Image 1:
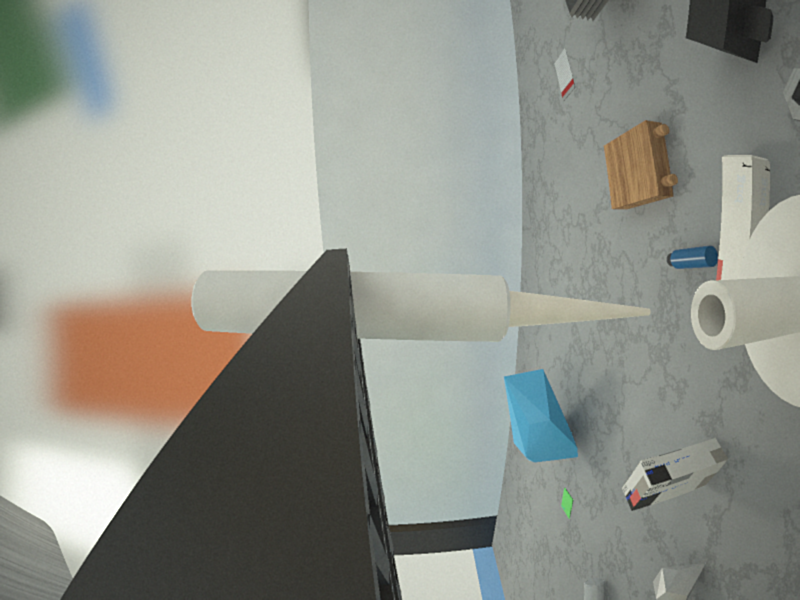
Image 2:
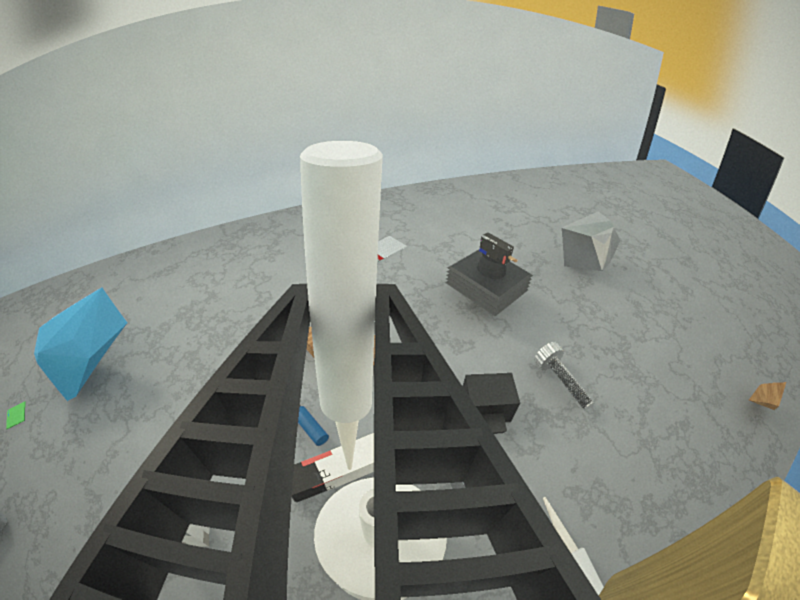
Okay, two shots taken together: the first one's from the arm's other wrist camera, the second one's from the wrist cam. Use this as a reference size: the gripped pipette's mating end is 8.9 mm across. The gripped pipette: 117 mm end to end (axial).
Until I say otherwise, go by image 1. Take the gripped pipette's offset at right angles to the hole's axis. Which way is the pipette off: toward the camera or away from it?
Away from the camera, 17.5 mm.

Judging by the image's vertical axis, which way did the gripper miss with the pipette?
Up

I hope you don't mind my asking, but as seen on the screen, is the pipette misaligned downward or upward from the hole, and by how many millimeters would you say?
Upward, 2.5 mm

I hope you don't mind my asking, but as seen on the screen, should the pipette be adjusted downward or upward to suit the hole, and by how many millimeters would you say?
Downward, 2.5 mm

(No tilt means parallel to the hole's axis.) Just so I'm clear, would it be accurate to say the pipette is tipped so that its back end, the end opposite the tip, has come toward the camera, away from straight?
No

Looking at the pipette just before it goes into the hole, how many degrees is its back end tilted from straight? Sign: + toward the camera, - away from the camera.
-1.5°

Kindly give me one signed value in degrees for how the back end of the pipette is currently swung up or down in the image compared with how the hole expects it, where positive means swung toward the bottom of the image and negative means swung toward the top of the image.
-4.9°

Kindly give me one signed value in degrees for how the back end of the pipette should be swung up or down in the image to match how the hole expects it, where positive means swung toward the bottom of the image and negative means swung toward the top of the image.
+4.9°

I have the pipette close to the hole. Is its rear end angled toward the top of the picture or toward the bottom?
Top
